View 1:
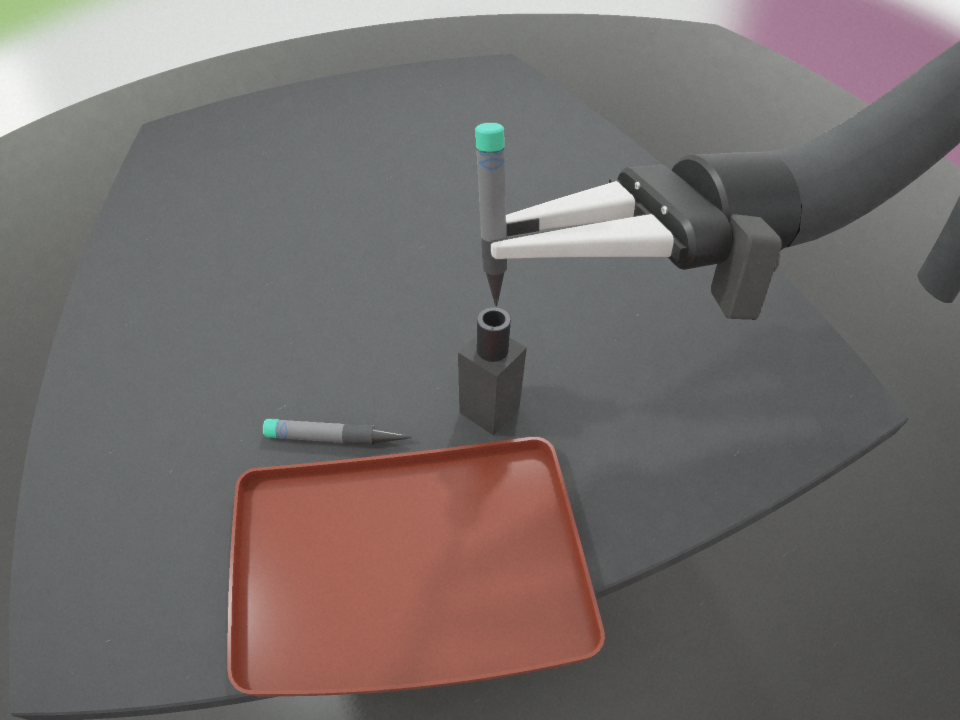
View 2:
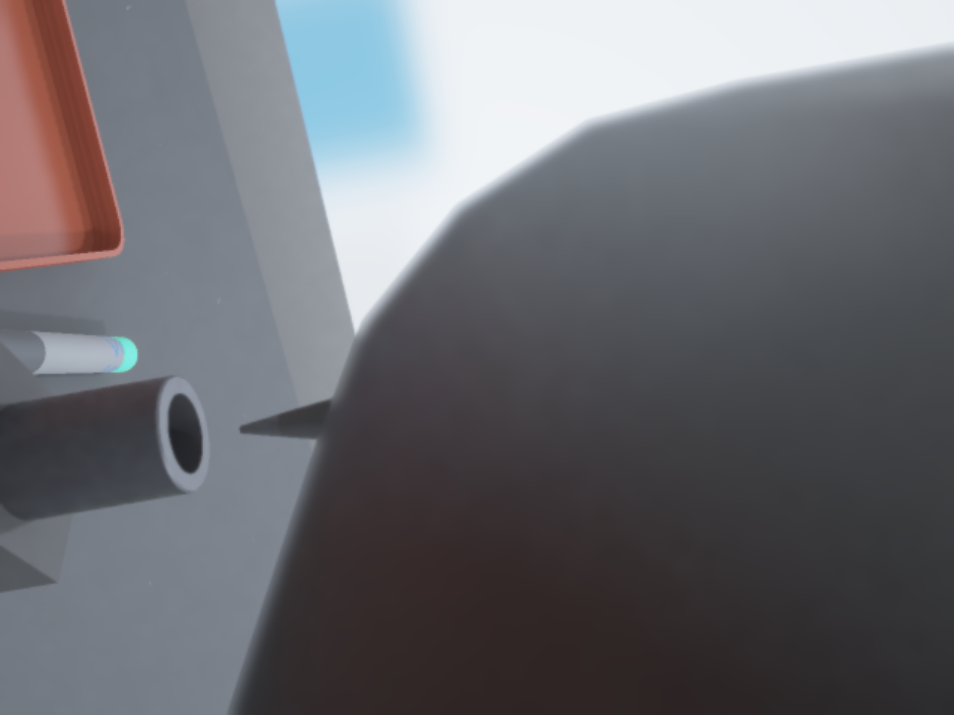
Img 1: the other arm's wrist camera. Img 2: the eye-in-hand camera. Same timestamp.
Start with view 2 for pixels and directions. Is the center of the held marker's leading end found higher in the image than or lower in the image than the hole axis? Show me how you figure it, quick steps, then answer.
Leading end at [240, 429], hole at [186, 433]
Gap along the axis ≈ 10.5 mm
Pushed straight in, it lands at [184, 439]
Its miss has a component of 5.8 px toward the bottom of the picture
Scale that way ≈ 5.4 px/mm
Offset = 5.8 / 5.4 = 1.1 mm
Final answer: lower
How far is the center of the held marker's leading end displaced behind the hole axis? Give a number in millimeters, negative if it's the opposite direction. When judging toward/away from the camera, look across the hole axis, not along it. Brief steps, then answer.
View 2: leading end at [240, 429], hole at [186, 433]
View 1: leading end at [496, 305], hole at [494, 318]
Let g be the gap along the axis, d the offset away from view 2's camera, and s the offset downward in view 2
s ≈ 1.1 mm
In view 2 it looks 9.3 mm out along the axis: 0.92 g + 0.38 d = 9.3
In view 1 it looks 1.1 mm across the axis (right is positive): -1.0 d + 0.01 s = 1.1
Solving: g = 10.6 mm, d = -1.1 mm
Final answer: -1.1
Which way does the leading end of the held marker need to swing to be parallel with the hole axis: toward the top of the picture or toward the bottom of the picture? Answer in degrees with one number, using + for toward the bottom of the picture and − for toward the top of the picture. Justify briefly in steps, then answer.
Leading end at [240, 429]
10 mm back along its center line: [295, 423]
If it were straight, that would be at [293, 420]
The difference has a component of 3.4 px toward the bottom of the picture
At about 5.42 px/mm, that's 3.4 / 5.42 = 0.6 mm
Its back end leans asin(0.6 / 10) = 3° that way, so its leading end points toward the top of the picture
Final answer: 3
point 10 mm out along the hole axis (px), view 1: [494, 307]
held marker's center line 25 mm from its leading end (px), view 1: [495, 274]
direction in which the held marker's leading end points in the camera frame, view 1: [0.05, 0.70, 0.71]
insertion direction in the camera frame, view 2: [-0.98, 0.17, 0.02]
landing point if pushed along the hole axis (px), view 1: [495, 317]
